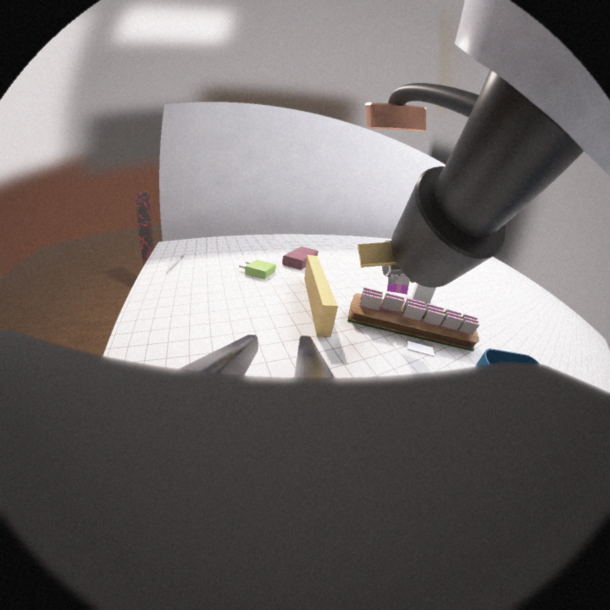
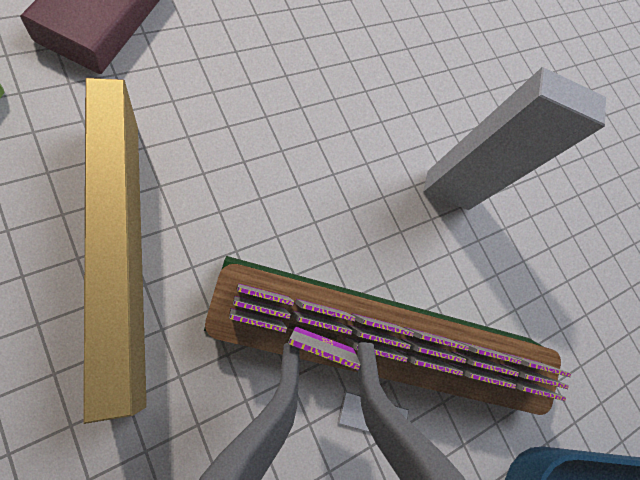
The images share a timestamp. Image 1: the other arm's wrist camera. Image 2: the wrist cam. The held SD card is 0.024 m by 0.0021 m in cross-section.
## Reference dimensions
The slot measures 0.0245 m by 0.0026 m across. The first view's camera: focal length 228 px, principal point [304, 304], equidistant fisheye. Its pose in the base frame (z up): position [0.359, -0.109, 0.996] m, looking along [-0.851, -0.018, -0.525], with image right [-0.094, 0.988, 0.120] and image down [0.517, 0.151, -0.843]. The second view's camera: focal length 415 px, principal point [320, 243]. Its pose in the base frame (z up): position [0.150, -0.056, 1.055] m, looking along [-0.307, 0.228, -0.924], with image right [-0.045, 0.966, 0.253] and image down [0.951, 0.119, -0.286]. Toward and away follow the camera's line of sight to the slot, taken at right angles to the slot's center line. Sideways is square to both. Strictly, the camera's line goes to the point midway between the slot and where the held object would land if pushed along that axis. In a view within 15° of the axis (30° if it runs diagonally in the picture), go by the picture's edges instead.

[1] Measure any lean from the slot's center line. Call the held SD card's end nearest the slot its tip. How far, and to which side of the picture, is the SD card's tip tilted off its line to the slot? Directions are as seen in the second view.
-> 11° to the right
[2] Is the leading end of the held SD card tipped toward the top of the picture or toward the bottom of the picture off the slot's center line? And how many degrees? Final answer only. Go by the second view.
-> 3 degrees down
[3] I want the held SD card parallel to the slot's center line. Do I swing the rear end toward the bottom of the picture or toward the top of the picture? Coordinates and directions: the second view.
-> Down
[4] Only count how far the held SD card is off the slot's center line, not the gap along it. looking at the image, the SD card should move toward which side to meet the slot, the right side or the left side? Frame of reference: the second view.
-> the right side
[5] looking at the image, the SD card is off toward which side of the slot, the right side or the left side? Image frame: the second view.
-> the left side
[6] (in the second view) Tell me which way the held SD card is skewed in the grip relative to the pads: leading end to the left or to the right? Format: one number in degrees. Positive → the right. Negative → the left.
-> 0
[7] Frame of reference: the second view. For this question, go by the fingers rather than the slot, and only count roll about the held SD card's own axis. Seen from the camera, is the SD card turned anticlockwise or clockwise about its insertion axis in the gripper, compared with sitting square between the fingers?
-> Clockwise
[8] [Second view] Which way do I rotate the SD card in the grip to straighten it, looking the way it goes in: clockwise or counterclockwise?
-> counterclockwise
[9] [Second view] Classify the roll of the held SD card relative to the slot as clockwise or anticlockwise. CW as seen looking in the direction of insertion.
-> Clockwise
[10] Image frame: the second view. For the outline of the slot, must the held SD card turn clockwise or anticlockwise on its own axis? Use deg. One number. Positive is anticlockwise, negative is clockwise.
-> 5
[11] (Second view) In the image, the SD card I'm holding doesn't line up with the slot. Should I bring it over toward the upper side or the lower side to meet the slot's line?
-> lower
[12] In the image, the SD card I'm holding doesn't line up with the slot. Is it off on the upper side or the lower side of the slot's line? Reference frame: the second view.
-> upper
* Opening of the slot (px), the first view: [390, 312]
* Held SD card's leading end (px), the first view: [397, 292]
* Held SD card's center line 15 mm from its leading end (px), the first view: [398, 282]
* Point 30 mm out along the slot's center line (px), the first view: [398, 294]
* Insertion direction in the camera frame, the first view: [-0.05, 0.69, 0.72]
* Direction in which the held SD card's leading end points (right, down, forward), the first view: [0.14, 0.72, 0.68]
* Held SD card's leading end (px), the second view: [323, 339]
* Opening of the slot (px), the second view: [313, 331]
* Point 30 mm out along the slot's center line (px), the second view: [327, 344]
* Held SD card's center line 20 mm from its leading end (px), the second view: [323, 348]
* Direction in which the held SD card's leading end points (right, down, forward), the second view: [0.00, 0.09, 1.00]
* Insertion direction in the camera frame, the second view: [-0.19, 0.04, 0.98]
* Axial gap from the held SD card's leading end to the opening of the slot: 3.15 cm
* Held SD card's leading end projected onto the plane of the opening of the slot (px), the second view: [310, 327]
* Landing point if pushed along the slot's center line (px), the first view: [388, 311]
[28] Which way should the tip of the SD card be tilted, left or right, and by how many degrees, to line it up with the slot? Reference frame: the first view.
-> Left, 11 degrees
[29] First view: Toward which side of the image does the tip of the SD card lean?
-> Right
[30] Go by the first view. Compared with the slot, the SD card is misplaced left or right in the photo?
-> Left
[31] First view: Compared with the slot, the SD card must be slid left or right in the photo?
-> Right
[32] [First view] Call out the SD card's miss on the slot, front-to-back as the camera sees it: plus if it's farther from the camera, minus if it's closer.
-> +0.8 mm
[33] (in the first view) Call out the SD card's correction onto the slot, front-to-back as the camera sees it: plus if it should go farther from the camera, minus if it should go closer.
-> -0.8 mm
